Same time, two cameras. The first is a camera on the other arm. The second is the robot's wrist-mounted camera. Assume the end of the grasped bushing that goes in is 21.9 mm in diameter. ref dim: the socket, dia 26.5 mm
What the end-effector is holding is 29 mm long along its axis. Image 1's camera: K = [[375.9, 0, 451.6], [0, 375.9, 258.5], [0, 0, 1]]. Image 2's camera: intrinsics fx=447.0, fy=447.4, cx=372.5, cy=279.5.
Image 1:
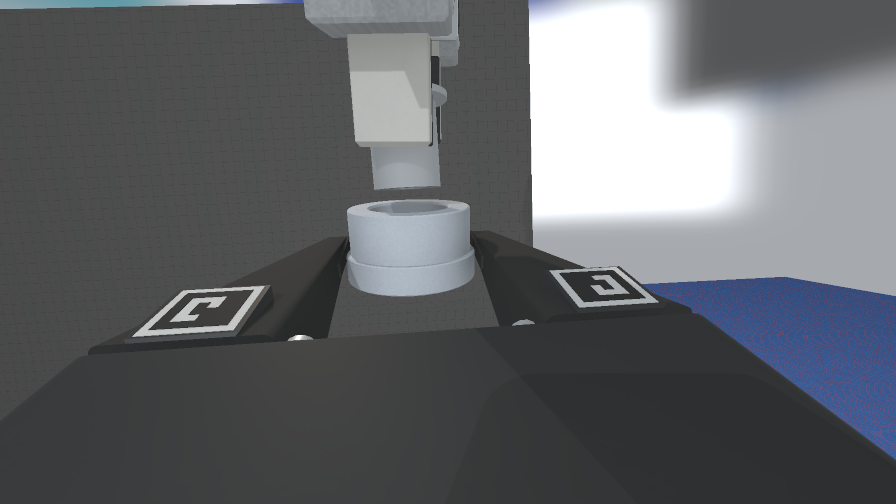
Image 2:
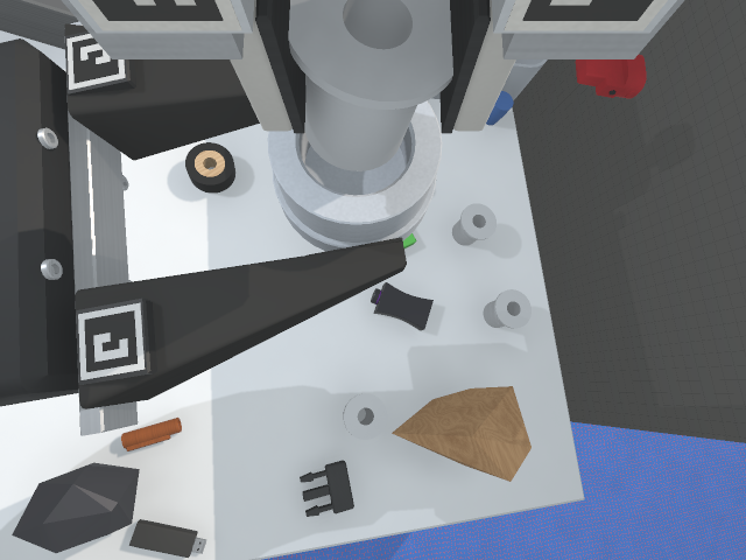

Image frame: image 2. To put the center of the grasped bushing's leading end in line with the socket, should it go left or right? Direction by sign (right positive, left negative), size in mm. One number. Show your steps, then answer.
Leading end at [354, 125], socket at [355, 140]
Gap along the axis ≈ 6.0 mm
Pushed straight in, it lands at [354, 139]
Its miss has a component of 1.5 px left
Scale that way ≈ 4.3 px/mm
Offset = 1.5 / 4.3 = 0.3 mm
=> 0.3
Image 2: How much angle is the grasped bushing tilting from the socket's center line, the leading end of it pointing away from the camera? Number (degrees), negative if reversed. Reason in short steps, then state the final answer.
Leading end at [354, 125]
20 mm back along its center line: [368, 61]
If it were straight, that would be at [355, 64]
The difference has a component of 4.7 px away from the camera
At about 5.01 px/mm, that's 4.7 / 5.01 = 0.9 mm
Its rear end leans asin(0.9 / 20) = 3° that way, so its leading end points toward the camera
=> -3
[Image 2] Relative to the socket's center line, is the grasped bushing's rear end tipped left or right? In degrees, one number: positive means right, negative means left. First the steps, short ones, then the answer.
Leading end at [354, 125]
20 mm back along its center line: [368, 61]
If it were straight, that would be at [355, 64]
The difference has a component of 13.5 px right
At about 5.67 px/mm, that's 13.5 / 5.67 = 2.4 mm
Its rear end leans asin(2.4 / 20) = 7° that way, so its leading end points left
=> 7
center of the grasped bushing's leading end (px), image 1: [407, 188]
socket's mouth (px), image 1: [409, 206]
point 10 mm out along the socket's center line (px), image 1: [407, 176]
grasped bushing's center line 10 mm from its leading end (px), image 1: [405, 157]
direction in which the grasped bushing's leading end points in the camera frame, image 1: [0.06, 0.99, 0.15]
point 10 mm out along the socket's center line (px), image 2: [356, 116]
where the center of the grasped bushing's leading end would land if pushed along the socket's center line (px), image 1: [408, 206]
